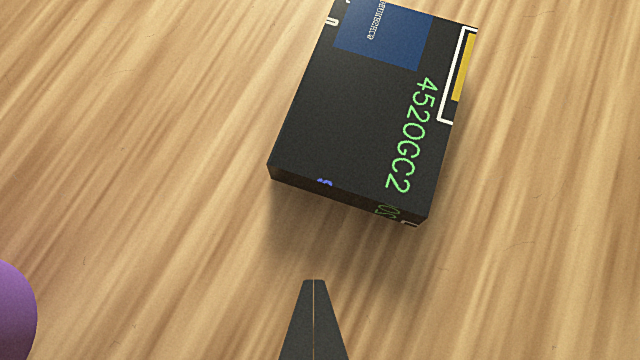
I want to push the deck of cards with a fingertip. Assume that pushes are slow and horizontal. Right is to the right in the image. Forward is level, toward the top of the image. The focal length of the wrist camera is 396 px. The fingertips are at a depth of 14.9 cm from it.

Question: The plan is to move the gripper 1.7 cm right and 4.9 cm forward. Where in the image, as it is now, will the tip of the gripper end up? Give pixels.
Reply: [354, 161]

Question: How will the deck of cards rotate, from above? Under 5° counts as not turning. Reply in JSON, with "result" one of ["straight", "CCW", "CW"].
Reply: {"result": "straight"}

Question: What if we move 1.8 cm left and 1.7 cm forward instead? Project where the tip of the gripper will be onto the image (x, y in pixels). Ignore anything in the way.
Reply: [266, 238]

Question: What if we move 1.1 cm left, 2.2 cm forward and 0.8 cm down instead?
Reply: [287, 229]
